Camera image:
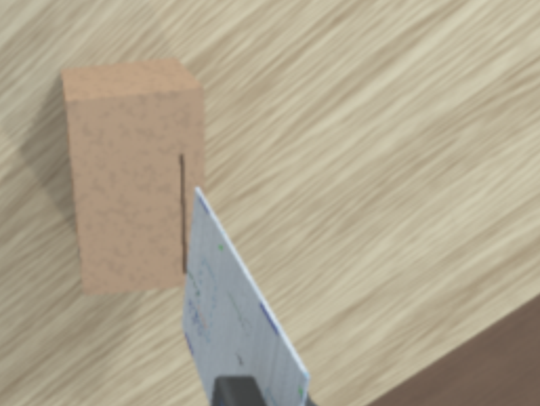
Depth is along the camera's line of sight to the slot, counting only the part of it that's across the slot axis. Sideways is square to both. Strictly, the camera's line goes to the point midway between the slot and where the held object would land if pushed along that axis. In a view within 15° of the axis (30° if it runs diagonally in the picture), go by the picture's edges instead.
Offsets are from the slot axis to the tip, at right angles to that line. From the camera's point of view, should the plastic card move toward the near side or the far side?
Toward the far side.
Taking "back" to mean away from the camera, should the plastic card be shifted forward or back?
back
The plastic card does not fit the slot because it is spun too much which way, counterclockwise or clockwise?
clockwise
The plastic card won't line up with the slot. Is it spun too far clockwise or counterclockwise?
It's spun 6° too far clockwise.
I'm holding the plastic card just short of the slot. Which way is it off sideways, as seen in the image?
Left.
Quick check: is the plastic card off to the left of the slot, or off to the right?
It's off to the left.
